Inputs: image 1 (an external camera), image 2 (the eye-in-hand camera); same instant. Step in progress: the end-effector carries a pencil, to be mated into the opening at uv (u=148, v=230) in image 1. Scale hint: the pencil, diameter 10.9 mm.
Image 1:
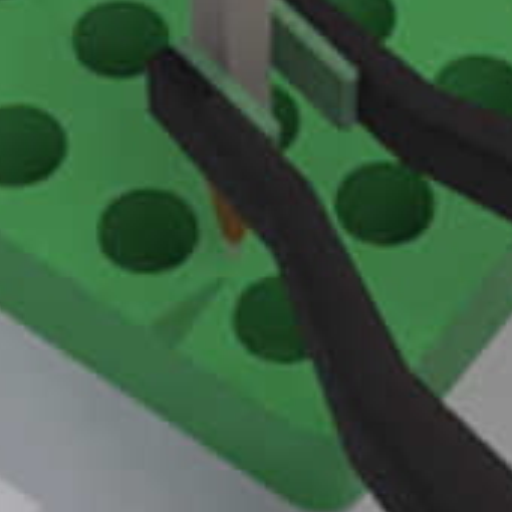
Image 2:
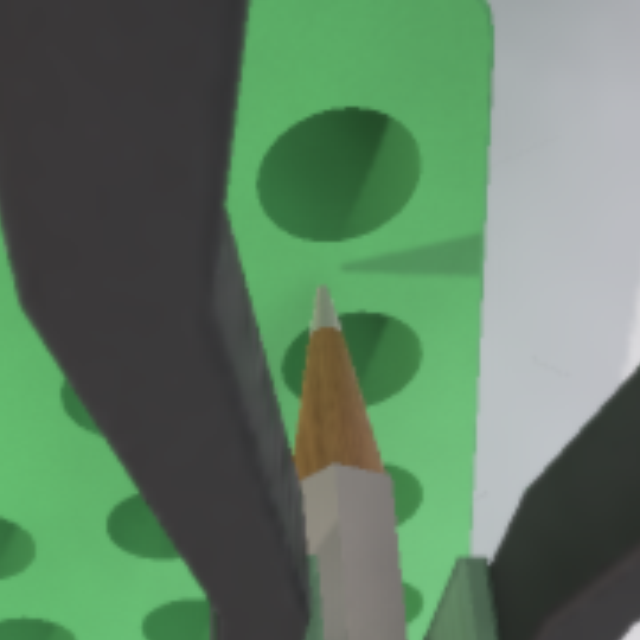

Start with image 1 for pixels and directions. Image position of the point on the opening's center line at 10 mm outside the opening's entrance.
(145,192)

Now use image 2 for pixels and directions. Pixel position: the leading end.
(322,289)

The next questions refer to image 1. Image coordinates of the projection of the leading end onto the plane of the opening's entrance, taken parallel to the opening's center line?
(234,269)

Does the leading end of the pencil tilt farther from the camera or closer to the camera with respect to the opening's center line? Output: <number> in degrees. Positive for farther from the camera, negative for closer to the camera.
0

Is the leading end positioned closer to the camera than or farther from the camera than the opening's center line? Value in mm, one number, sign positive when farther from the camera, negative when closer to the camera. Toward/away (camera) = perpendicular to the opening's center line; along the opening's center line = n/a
-7.1

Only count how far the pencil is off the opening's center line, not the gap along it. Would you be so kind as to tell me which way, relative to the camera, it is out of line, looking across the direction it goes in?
Toward the camera

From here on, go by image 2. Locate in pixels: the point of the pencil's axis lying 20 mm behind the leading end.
(334,449)

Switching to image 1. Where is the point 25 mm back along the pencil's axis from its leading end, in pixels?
(233,158)

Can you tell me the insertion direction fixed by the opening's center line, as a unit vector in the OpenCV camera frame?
[-0.04, 0.48, 0.88]

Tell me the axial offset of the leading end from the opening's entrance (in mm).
2.6

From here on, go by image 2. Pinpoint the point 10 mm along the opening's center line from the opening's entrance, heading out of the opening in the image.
(358,435)

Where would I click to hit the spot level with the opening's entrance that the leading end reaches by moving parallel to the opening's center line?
(320,269)

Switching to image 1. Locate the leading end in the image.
(234,259)

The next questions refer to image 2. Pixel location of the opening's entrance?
(351,363)
